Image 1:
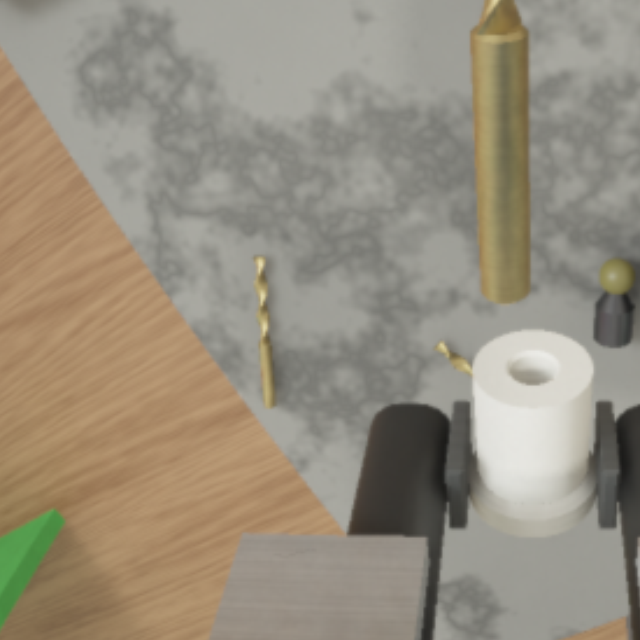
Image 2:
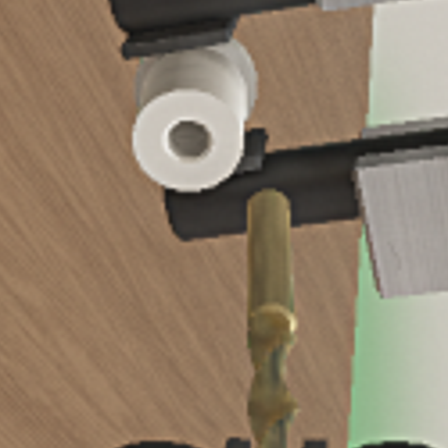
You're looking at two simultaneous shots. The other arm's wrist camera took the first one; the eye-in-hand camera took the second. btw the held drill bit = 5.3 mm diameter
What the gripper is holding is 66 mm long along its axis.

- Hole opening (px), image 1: (532, 367)
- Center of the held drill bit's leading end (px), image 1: (505, 292)
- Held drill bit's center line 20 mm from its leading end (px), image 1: (501, 121)
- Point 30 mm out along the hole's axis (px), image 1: (532, 155)
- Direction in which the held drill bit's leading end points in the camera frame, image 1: [0.00, 0.74, 0.67]
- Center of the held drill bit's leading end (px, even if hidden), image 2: (268, 206)
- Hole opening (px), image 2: (187, 141)
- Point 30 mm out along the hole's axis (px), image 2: (174, 241)
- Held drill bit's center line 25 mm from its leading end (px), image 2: (271, 305)
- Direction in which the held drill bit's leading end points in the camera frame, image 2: [-0.02, -0.55, 0.84]
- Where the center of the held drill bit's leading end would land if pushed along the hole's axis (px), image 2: (269, 144)
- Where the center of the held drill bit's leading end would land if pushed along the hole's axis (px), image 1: (508, 426)
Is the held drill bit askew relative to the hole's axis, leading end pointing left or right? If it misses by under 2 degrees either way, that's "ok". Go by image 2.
ok
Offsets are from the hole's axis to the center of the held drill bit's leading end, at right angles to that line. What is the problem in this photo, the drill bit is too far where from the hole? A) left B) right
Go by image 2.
B
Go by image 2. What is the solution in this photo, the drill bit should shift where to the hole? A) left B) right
A
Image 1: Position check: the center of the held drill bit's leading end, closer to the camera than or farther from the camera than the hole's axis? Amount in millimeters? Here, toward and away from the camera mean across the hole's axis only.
11 mm closer
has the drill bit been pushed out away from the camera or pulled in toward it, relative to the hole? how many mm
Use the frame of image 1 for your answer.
pulled in toward the camera, 11 mm
